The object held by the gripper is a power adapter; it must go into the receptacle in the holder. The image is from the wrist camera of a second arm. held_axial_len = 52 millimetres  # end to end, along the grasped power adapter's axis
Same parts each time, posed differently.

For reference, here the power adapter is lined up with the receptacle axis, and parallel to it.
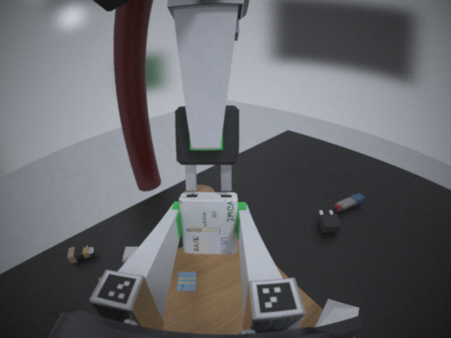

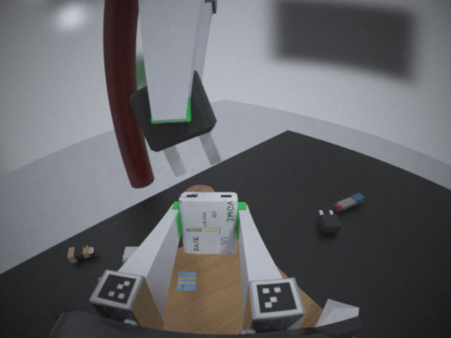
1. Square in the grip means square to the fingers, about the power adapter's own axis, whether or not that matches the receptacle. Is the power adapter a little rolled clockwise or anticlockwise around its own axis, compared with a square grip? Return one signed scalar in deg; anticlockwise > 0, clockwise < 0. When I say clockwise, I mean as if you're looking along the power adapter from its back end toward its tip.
-7.5

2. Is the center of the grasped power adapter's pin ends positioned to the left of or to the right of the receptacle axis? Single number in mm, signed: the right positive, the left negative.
-5.7

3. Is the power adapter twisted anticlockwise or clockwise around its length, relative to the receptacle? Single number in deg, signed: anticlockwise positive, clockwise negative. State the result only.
-6.3

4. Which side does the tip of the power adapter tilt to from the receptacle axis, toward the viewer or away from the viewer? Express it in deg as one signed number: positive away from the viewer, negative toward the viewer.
4.3

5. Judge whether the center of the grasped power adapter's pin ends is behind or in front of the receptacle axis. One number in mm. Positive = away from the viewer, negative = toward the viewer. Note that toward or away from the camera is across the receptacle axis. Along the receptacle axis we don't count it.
-12.2
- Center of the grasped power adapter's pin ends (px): (198, 168)
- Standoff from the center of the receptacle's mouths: 20.9 mm

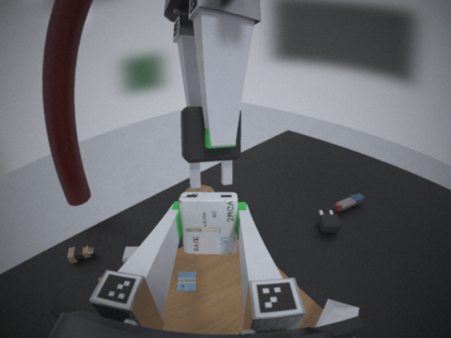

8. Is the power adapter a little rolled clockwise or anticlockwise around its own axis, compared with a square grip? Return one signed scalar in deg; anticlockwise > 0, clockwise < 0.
-7.7

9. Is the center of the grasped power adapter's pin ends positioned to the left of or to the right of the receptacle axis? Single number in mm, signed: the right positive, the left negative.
1.8

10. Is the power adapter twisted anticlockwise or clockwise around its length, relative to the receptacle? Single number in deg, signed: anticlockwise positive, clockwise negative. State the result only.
19.1

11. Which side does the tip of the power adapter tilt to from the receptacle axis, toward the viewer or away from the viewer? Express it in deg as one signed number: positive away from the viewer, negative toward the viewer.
0.0

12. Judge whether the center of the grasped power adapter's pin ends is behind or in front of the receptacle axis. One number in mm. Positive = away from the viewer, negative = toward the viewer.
8.8
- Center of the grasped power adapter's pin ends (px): (211, 185)
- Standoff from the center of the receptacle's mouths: 4.0 mm

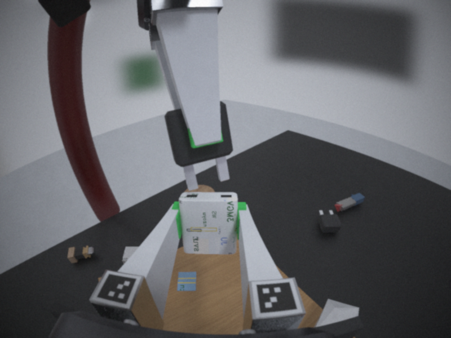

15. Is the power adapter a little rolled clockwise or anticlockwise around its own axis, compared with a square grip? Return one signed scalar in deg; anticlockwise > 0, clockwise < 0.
-0.5

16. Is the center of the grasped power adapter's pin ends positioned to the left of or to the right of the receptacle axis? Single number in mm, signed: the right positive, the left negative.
0.2

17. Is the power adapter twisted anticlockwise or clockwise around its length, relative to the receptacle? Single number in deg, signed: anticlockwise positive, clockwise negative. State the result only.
19.7

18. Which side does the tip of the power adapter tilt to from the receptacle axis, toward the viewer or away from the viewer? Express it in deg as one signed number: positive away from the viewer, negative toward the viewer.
4.5

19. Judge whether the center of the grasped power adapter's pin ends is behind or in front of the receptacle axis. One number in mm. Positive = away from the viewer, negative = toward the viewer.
7.6
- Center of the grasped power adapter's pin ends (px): (208, 184)
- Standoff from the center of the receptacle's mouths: 5.5 mm

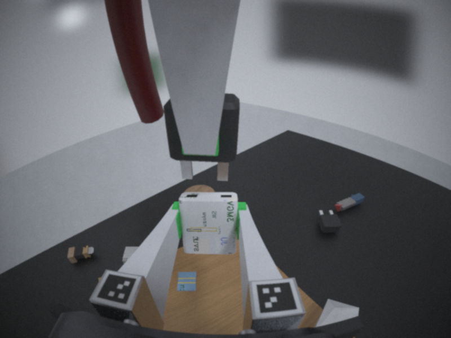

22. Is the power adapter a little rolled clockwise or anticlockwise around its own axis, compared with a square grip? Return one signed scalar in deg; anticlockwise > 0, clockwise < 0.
0.0

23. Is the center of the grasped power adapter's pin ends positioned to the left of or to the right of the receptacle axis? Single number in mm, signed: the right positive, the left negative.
-2.1

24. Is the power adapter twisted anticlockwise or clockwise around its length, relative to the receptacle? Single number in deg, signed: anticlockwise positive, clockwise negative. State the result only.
-2.1

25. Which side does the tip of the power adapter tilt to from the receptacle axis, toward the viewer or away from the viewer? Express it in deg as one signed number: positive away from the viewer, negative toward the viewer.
24.0
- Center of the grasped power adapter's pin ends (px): (205, 178)
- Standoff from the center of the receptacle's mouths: 11.8 mm

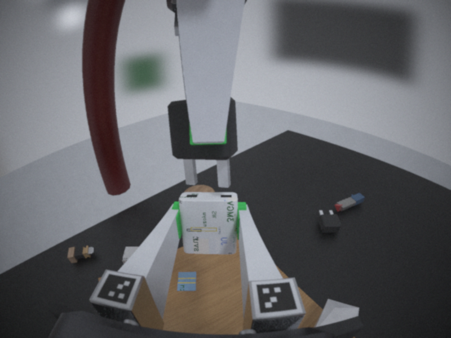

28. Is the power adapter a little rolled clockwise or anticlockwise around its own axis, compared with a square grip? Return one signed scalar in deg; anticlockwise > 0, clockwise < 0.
-29.8

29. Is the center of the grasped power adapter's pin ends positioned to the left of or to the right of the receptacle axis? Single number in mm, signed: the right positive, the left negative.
-0.6

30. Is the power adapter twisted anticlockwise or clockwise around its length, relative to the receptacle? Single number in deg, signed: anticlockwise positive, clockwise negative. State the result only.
-19.0

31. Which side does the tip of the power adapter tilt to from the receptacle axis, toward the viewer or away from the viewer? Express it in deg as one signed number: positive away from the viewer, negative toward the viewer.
2.9

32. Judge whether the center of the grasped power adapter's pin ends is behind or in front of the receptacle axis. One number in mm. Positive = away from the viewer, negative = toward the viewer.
-2.7
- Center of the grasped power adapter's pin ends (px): (207, 185)
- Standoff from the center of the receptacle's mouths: 8.2 mm

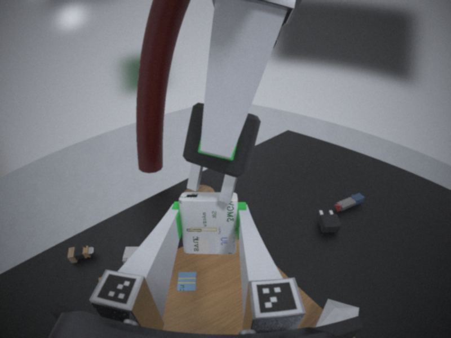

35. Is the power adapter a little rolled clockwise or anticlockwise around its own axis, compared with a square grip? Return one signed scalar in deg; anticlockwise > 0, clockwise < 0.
-16.8

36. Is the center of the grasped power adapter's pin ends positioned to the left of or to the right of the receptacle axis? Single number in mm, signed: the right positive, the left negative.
-0.4

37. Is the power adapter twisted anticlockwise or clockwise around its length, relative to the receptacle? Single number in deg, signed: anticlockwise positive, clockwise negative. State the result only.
-20.8

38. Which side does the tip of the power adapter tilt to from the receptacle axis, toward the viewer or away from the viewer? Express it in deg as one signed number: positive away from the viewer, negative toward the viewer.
2.2

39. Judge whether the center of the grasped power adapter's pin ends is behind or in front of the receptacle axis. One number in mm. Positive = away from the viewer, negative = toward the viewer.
-7.2
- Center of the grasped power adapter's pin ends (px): (208, 195)
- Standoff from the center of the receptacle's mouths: 3.2 mm

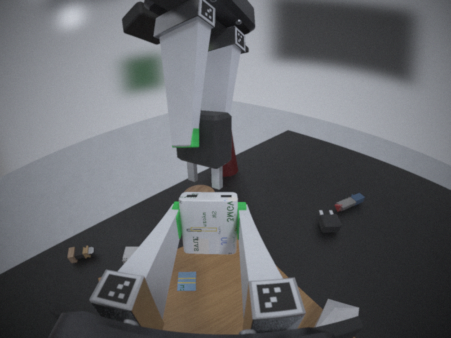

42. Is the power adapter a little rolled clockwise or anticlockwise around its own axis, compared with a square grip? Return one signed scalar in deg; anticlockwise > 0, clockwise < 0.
1.4

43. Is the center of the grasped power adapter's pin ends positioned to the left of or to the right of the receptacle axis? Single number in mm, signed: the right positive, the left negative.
-2.7

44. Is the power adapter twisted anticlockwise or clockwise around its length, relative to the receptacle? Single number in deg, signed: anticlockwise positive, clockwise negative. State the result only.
-31.4

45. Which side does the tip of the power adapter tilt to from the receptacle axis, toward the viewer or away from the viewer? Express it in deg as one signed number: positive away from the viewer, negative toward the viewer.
10.4

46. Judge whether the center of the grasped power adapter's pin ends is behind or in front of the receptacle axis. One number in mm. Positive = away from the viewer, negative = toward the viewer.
20.6
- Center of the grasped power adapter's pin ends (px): (204, 183)
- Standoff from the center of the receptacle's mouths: 1.7 mm
